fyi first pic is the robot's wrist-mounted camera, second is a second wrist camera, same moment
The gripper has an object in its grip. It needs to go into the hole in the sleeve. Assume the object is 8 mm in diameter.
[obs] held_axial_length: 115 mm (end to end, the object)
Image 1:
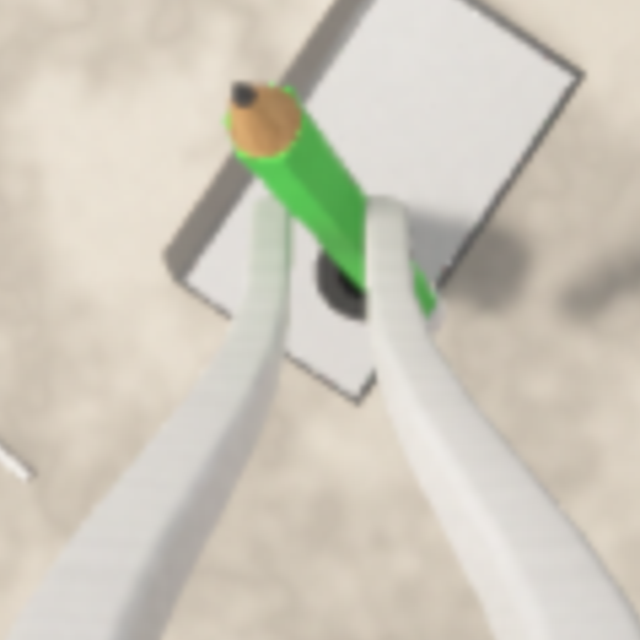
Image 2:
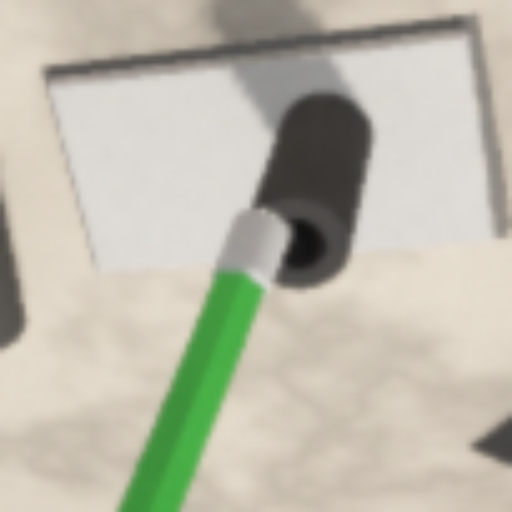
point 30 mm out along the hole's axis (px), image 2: (261, 362)
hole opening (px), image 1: (364, 273)
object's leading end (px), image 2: (263, 222)
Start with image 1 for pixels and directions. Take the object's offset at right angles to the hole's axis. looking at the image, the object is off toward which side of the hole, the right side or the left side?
the right side
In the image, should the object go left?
Yes
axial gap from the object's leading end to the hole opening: 11 mm
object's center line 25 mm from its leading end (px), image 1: (397, 285)
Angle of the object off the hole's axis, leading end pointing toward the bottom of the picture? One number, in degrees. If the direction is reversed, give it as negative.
20
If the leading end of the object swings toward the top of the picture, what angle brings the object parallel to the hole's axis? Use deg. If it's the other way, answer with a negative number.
20
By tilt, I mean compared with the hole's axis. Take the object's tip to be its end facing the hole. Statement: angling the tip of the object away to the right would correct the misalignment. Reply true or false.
false
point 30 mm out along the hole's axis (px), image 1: (360, 306)
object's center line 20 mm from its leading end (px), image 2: (218, 338)
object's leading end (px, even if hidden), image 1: (421, 314)
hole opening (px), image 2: (295, 244)
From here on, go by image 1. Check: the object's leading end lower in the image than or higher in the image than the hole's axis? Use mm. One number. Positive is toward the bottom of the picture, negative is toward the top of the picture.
5
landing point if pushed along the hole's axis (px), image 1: (420, 301)
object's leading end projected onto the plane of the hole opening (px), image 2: (275, 185)
